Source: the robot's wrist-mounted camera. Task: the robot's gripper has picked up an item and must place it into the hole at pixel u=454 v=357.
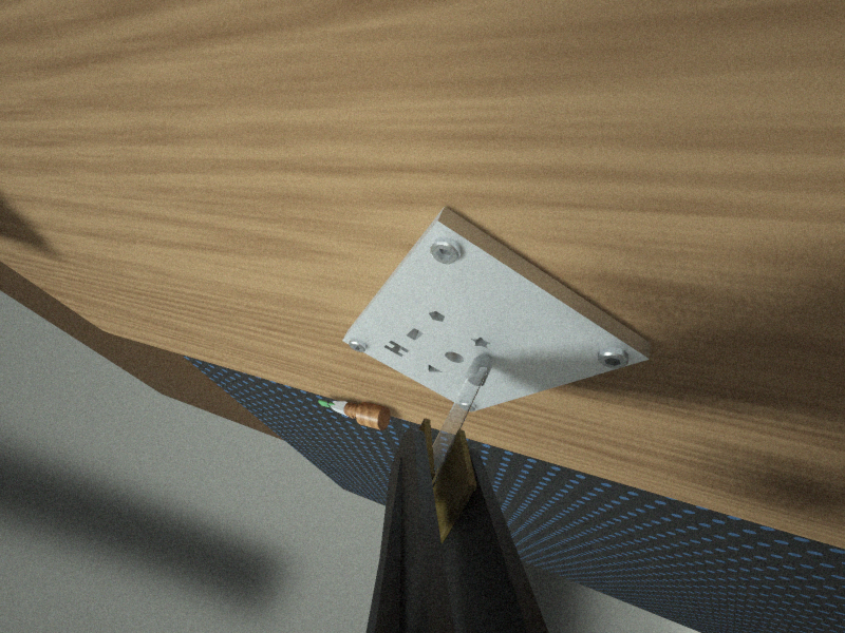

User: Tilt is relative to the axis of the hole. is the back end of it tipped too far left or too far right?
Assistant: left

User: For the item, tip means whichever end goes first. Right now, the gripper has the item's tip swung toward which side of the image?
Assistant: Right

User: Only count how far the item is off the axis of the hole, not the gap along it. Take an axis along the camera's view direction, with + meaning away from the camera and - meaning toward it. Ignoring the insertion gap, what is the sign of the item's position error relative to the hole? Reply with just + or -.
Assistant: -

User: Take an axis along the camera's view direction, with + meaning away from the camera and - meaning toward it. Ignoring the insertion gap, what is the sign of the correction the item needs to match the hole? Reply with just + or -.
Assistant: +

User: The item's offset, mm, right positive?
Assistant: 9.3 mm

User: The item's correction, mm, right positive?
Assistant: -9.3 mm

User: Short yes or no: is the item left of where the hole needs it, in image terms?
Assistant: No

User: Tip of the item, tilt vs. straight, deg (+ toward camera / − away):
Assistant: -3°
